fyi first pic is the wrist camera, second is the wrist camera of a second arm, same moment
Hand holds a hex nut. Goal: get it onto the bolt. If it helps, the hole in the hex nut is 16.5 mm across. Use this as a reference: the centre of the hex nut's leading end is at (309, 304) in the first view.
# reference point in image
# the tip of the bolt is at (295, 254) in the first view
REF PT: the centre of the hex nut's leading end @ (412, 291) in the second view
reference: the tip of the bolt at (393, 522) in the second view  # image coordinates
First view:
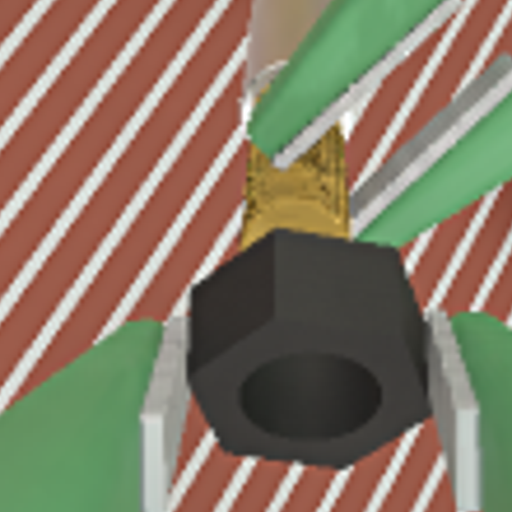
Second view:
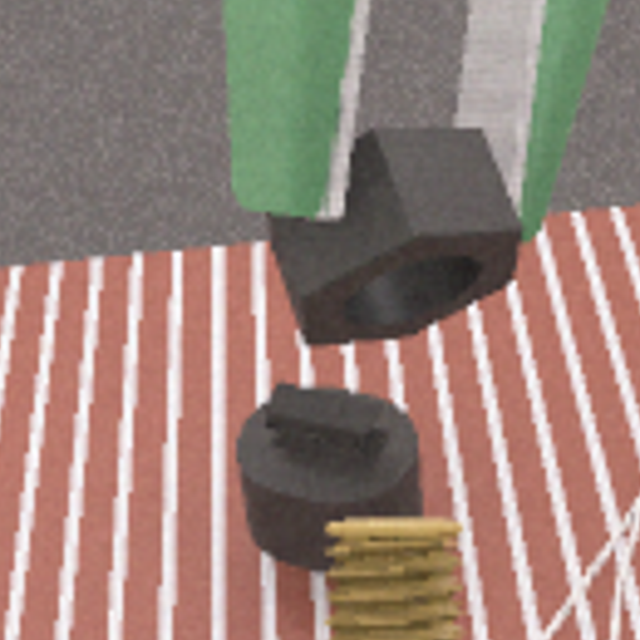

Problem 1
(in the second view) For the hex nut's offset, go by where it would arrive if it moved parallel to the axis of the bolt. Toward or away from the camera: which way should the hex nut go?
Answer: Away from the camera
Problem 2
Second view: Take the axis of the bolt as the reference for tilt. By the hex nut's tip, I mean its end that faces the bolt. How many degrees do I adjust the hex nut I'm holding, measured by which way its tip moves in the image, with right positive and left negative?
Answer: -19°
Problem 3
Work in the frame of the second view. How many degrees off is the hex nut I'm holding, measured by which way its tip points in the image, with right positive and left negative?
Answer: 19°
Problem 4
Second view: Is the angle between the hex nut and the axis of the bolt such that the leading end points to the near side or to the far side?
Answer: near side
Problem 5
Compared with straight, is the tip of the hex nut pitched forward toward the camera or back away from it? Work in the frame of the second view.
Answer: The tip is pitched forward toward the camera.
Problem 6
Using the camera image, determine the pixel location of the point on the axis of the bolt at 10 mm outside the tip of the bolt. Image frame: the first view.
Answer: (295, 285)
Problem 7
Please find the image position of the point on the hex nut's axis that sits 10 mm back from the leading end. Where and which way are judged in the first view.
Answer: (310, 372)
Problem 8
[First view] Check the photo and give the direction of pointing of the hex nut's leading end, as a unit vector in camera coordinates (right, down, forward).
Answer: [-0.02, -0.62, 0.79]
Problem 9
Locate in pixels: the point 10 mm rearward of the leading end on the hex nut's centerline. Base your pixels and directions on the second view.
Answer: (383, 214)
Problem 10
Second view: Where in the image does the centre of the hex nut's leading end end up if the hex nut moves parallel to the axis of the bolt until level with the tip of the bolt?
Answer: (413, 524)
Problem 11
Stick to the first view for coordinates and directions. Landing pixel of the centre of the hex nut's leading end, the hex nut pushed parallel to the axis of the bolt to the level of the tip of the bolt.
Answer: (308, 223)
